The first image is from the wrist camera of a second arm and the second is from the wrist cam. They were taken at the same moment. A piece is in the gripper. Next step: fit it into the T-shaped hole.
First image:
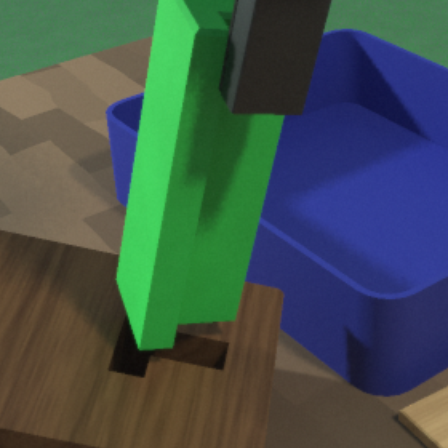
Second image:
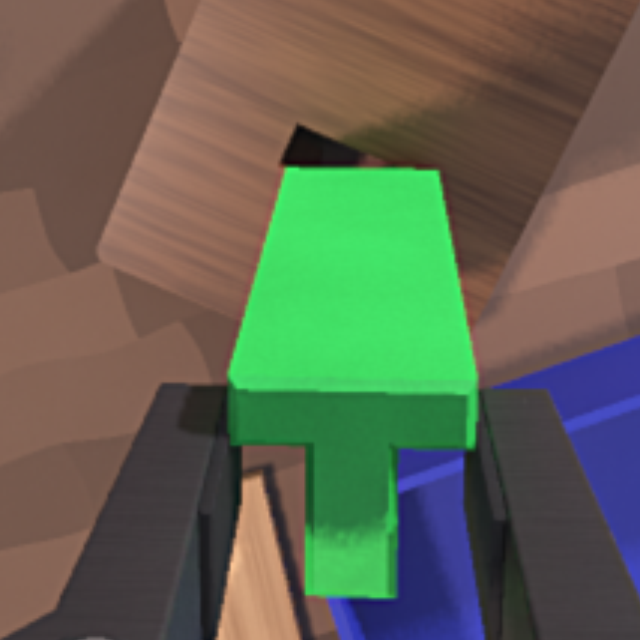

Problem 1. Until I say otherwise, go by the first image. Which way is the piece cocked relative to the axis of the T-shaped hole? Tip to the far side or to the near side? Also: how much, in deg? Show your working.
If it were straight, the piece would be seen about 51° from end-on
It's seen about 51° from end-on
Its tail end leans 51 - 51 = 0°
Answer: 0°
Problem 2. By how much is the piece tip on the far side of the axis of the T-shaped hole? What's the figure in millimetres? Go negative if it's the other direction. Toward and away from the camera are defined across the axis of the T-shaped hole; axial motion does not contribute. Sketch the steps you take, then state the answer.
The first image: tip at (178, 313), T-shaped hole at (173, 345)
The second image: tip at (361, 238), T-shaped hole at (335, 218)
Let g be the gap along the axis, d the offset away from the first image's camera, and s the offset to the right in the first image
s ≈ -0.1 mm
In the first image it looks 9.0 mm out along the axis: 0.76 g + 0.65 d = 9.0
In the second image it looks 5.6 mm across the axis (right is positive): 0.96 d - 0.29 s = 5.6
Solving: g = 6.9 mm, d = 5.8 mm
Answer: 5.8
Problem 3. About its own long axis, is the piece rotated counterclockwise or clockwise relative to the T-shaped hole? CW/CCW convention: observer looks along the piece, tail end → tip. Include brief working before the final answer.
Across its tip, its midline runs from (130, 316) to (224, 310)
Matched to the T-shaped hole, that would run from (130, 303) to (226, 323)
So it's rolled about 24° counterclockwise
Answer: counterclockwise
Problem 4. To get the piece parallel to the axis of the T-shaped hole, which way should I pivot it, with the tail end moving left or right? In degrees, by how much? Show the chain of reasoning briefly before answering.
Tip at (178, 313)
50 mm back along its center line: (208, 164)
If it were straight, that would be at (207, 163)
The difference has a component of 1.6 px right
At about 3.94 px/mm, that's 1.6 / 3.94 = 0.4 mm
Its tail end leans asin(0.4 / 50) = 0° that way
Answer: 0°
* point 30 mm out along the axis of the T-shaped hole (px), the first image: (189, 260)
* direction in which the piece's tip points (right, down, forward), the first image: [-0.22, 0.80, 0.55]
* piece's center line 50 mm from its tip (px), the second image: (357, 343)
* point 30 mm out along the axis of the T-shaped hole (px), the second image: (330, 269)
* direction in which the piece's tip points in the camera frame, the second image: [0.05, -0.23, 0.97]
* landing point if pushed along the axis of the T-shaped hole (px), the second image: (361, 227)
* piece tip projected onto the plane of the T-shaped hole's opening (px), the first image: (175, 332)
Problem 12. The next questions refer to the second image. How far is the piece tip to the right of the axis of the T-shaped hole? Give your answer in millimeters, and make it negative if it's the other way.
5.5
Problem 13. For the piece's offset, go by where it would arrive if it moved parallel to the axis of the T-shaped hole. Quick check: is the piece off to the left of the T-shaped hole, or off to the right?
It's off to the right.
